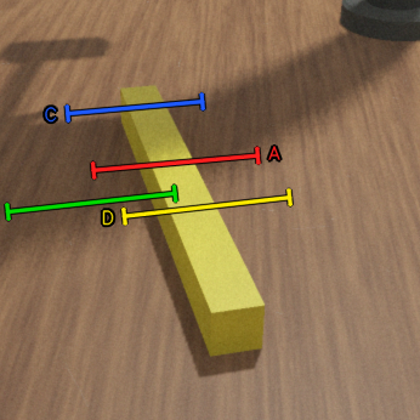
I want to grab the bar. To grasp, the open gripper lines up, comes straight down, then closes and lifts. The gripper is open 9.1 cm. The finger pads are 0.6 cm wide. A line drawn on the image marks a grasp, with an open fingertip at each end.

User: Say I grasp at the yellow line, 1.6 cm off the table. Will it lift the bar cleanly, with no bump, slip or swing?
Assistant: Yes.
